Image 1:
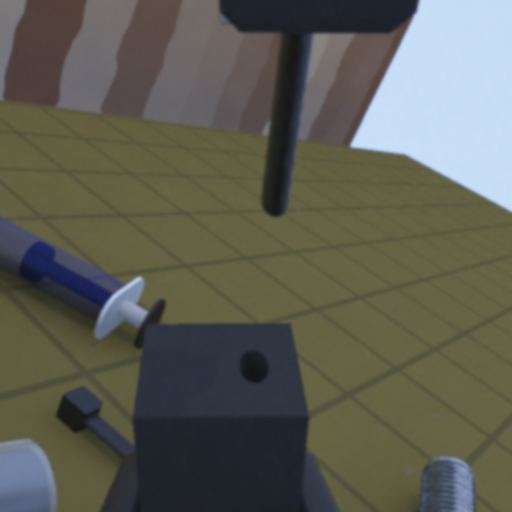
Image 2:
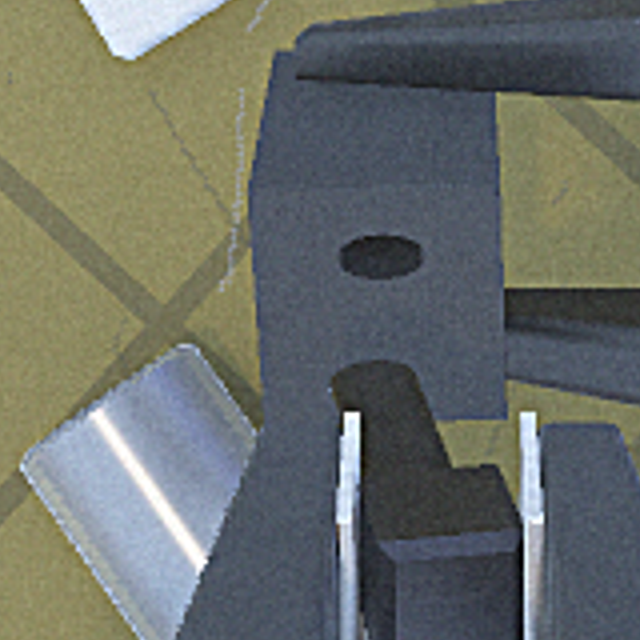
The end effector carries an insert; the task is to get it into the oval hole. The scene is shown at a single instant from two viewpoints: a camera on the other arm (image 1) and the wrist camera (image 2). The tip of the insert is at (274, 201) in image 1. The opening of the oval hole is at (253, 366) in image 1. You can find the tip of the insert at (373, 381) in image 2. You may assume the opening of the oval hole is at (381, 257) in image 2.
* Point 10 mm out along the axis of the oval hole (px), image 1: (256, 310)
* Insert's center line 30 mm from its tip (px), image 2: (439, 566)
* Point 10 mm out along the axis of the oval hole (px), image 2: (378, 306)
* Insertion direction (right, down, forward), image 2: [0.00, -0.37, 0.93]
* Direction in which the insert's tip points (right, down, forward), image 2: [-0.18, -0.31, 0.93]
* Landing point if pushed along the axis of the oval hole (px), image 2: (381, 239)
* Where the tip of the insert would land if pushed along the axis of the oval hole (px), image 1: (266, 366)

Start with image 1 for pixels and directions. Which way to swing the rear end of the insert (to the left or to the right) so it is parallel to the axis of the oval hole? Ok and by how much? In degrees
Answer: Left, 4°

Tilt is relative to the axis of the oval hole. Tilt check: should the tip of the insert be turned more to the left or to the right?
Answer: right

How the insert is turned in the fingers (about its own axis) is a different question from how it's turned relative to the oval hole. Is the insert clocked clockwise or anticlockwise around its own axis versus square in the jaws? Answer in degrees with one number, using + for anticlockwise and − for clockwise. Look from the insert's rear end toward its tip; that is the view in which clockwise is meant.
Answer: 0

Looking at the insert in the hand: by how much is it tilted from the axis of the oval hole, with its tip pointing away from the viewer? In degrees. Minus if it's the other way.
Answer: 10

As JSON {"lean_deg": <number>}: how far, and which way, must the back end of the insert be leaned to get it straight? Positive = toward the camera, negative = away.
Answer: {"lean_deg": -10}

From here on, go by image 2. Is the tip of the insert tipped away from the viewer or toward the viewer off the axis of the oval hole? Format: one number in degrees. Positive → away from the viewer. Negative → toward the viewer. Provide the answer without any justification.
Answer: 4
